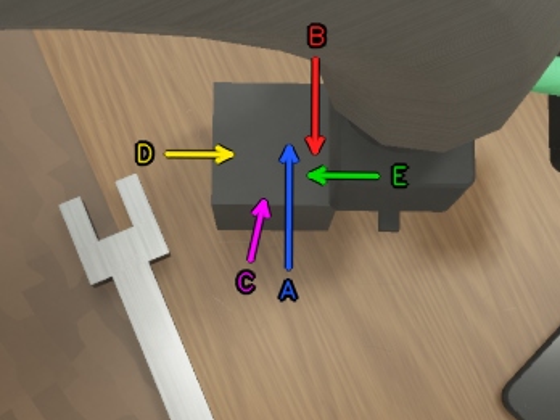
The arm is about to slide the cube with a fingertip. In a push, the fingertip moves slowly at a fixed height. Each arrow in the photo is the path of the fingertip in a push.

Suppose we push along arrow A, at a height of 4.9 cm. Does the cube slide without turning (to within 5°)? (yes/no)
no
